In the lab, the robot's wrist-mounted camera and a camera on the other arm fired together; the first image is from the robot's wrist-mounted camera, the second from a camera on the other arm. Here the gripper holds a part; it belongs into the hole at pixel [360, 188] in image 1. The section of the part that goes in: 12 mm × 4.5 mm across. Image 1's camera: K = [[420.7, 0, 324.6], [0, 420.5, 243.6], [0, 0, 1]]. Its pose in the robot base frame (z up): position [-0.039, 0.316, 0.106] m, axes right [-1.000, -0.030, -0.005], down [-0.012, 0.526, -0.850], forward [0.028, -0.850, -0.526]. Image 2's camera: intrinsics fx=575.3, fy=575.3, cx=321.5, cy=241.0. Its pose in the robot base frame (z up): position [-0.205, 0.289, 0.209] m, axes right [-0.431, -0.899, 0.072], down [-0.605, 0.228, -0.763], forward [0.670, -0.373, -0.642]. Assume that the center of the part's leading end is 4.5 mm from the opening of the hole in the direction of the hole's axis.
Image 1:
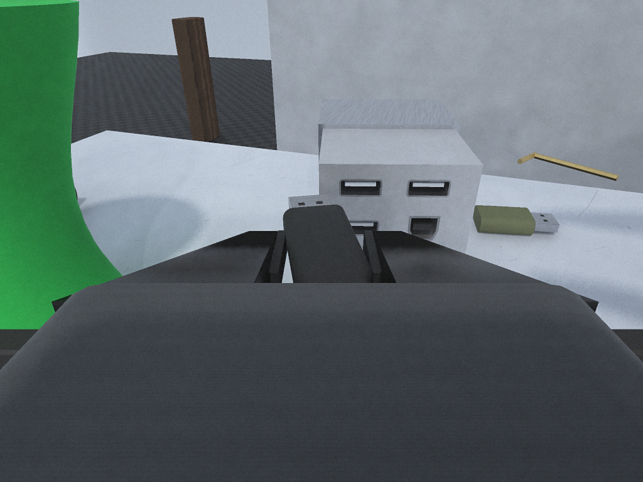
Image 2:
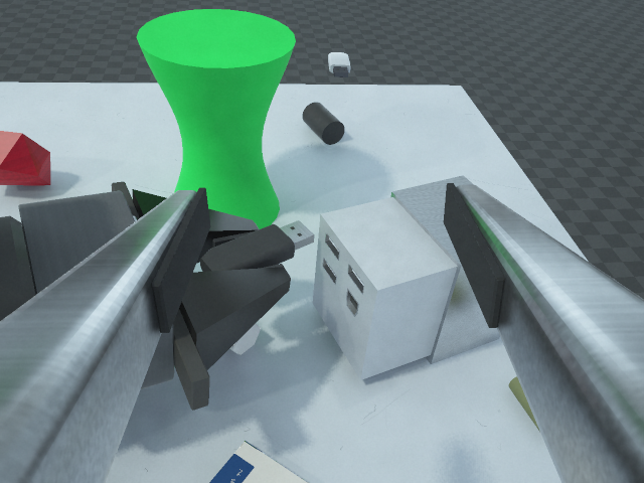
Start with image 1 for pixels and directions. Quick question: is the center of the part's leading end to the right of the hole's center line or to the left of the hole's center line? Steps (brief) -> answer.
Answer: Leading end at [308, 201], hole at [360, 188]
Gap along the axis ≈ 4.5 mm
Pushed straight in, it lands at [308, 195]
Its miss has a component of 51.4 px left
Scale that way ≈ 3.19 px/mm
Offset = 51.4 / 3.19 = 16.1 mm
So: left
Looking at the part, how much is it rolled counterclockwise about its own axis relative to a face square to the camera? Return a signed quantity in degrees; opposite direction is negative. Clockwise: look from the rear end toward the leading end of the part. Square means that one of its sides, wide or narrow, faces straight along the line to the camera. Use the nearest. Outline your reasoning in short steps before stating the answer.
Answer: Across its leading end, its midline runs from [288, 203] to [327, 200]
Square to the camera, that would run from [289, 207] to [326, 195]
So it's rolled about 15° clockwise
So: -15
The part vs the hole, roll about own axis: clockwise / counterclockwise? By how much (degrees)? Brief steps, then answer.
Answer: Across its leading end, its midline runs from [288, 203] to [327, 200]
Matched to the hole, that would run from [288, 203] to [327, 200]
So it's rolled about 0°
So: 0°
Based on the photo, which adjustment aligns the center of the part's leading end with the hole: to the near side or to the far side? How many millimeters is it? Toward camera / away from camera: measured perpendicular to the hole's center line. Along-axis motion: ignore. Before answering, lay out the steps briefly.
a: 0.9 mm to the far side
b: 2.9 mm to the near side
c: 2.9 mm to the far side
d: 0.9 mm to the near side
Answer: Image 1: leading end at [308, 201], hole at [360, 188]
Image 2: leading end at [306, 231], hole at [332, 246]
Let g be the gap along the axis, d the offset away from image 1's camera, and s the offset to the right in image 1
s ≈ -16.1 mm
In image 1 it looks 2.4 mm out along the axis: 0.41 g + 0.9 d + 0.13 s = 2.4
In image 2 it looks 9.3 mm out along the axis: 0.92 g + 0.28 d - 0.27 s = 9.3
Solving: g = 4.5 mm, d = 2.9 mm
So: b
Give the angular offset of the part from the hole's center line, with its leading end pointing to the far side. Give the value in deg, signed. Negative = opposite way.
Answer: 0
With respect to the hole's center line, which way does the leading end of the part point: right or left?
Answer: left
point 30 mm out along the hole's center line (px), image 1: [365, 237]
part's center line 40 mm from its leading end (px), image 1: [332, 277]
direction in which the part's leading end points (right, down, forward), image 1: [-0.17, -0.51, 0.84]
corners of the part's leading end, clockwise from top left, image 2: [298, 219], [314, 234], [314, 242], [298, 227]
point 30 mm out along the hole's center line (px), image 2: [265, 263]
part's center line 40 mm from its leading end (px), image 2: [226, 263]
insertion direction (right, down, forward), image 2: [0.90, -0.23, 0.37]
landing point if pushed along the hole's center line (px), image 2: [315, 228]
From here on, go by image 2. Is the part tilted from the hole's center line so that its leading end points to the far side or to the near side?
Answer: far side
